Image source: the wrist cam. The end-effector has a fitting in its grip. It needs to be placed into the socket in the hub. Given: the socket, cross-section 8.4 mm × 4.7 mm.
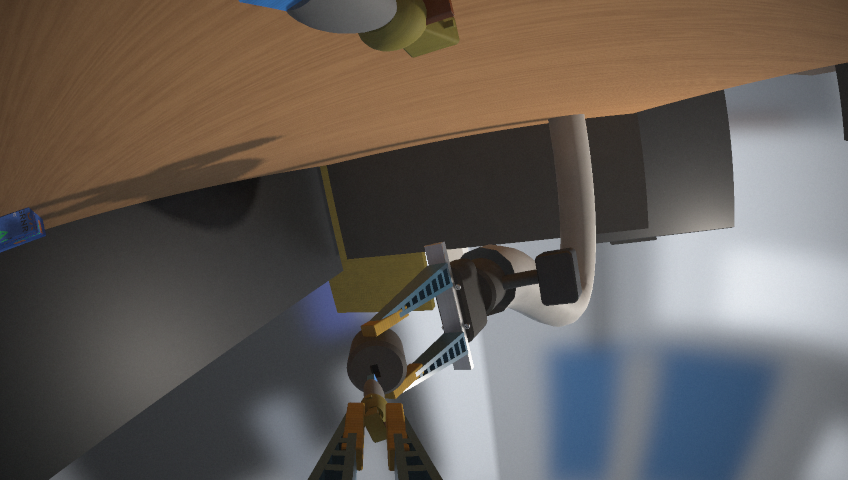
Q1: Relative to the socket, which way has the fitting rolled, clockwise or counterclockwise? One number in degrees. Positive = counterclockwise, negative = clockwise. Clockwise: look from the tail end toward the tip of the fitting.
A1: 6

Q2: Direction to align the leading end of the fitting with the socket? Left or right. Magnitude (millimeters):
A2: right, 1 mm

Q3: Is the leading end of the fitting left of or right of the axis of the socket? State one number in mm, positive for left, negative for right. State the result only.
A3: 1

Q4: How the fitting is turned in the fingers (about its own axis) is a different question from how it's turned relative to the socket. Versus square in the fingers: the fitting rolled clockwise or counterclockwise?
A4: counterclockwise

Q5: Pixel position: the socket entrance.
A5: (375, 371)

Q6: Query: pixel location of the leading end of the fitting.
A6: (373, 380)

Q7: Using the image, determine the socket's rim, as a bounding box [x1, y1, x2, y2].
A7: [369, 363, 381, 378]

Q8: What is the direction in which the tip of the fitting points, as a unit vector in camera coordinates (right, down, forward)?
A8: [-0.15, -0.02, 0.99]

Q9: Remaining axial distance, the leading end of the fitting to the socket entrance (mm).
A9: 11 mm

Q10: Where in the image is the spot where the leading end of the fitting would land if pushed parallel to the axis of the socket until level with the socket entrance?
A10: (373, 372)

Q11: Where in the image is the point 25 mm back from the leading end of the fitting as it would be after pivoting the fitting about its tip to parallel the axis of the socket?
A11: (372, 400)
